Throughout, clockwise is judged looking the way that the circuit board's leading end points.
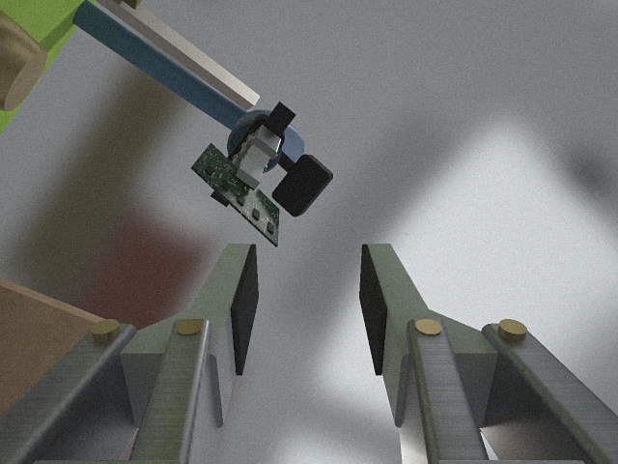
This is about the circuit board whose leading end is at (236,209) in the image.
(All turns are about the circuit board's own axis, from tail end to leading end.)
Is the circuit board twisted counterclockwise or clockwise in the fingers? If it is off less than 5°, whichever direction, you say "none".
Counterclockwise

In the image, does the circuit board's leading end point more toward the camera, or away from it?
Toward
